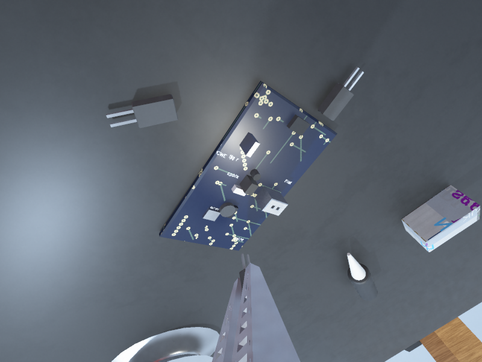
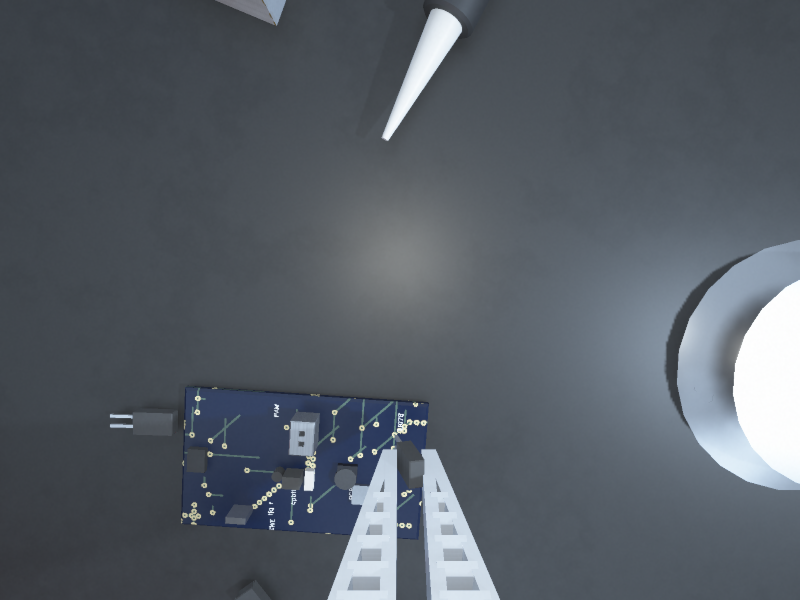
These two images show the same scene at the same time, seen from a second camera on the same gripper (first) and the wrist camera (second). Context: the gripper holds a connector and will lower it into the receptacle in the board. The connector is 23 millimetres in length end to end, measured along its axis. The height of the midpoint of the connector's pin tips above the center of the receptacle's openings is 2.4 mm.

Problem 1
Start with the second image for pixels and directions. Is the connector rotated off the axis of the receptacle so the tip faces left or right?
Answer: left
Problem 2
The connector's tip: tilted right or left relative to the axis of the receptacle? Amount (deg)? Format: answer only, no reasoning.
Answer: left, 15 degrees
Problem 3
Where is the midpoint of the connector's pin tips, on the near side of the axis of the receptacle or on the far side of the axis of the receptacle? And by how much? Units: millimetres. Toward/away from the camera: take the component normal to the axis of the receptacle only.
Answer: near side, 8.7 mm
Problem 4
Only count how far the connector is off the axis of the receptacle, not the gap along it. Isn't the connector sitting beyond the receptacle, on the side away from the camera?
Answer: No
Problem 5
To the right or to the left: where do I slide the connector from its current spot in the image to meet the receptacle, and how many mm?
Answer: To the left, 29.9 mm
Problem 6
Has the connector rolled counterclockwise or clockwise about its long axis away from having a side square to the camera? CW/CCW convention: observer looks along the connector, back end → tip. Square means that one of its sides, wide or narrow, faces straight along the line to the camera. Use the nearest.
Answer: clockwise
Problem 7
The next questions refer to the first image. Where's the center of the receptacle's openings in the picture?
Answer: (275, 208)
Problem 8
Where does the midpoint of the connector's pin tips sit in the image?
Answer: (244, 254)
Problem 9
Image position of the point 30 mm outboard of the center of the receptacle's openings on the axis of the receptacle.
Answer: (307, 257)
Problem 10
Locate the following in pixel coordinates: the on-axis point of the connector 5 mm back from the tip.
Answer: (246, 263)
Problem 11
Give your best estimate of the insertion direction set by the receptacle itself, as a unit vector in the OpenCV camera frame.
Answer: [-0.34, -0.60, 0.72]
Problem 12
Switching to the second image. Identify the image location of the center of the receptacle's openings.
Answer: (301, 439)
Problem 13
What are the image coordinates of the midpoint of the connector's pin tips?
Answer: (395, 441)
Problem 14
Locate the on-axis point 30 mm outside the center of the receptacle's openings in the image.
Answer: (277, 483)
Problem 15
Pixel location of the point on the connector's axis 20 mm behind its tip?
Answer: (414, 470)
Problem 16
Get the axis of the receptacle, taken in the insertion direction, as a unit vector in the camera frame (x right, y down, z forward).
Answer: [0.00, -0.09, 1.00]
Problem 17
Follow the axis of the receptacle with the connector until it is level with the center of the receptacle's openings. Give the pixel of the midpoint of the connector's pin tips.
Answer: (396, 439)
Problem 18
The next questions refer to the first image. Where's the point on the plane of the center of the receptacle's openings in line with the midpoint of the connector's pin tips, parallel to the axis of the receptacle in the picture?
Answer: (243, 250)
